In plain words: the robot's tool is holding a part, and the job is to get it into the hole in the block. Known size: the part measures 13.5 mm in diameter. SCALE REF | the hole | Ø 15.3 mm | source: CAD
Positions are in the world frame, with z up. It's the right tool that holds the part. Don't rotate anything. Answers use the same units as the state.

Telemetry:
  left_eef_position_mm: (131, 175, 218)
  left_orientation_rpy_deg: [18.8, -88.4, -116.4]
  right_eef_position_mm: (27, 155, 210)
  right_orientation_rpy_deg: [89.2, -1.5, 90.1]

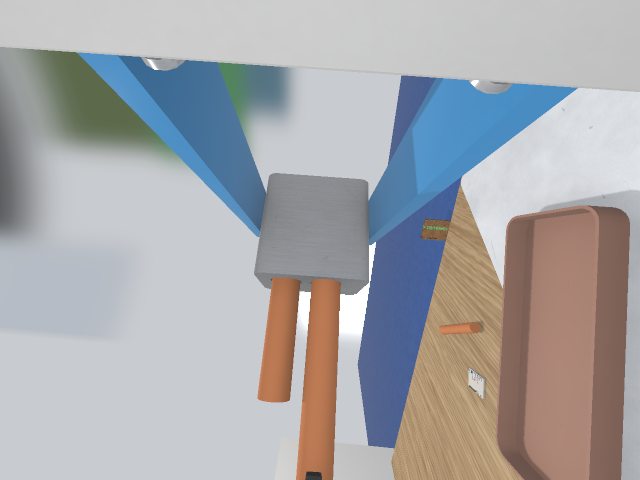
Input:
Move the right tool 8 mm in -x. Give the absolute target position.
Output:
(19, 155, 210)
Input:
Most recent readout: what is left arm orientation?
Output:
[18.8, -88.4, -116.4]
